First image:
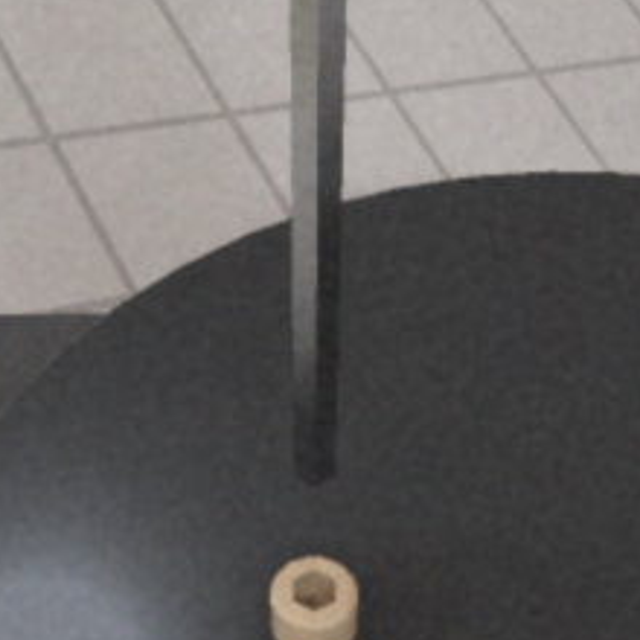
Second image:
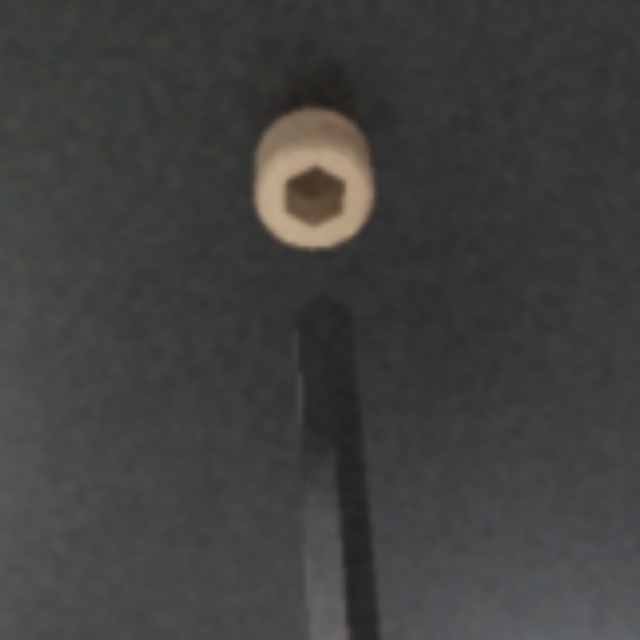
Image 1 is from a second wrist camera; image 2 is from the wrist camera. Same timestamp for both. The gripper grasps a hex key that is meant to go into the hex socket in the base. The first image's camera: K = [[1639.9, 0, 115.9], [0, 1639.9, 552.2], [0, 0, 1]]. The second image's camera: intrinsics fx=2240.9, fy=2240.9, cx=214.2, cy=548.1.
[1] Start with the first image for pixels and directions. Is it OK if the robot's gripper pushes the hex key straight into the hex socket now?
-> Yes. It's lined up and straight, so slide it straight in.
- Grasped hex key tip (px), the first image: [315, 469]
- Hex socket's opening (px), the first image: [314, 590]
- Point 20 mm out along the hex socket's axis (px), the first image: [315, 443]
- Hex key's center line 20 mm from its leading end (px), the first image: [316, 285]
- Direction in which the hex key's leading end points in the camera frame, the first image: [0.10, 0.56, 0.82]
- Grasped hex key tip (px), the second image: [323, 321]
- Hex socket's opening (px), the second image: [314, 196]
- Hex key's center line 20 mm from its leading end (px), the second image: [335, 513]
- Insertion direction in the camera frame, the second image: [0.01, -0.55, 0.84]
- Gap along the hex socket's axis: 16.7 mm
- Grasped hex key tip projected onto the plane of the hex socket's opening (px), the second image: [315, 196]
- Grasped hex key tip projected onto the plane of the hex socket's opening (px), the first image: [314, 589]
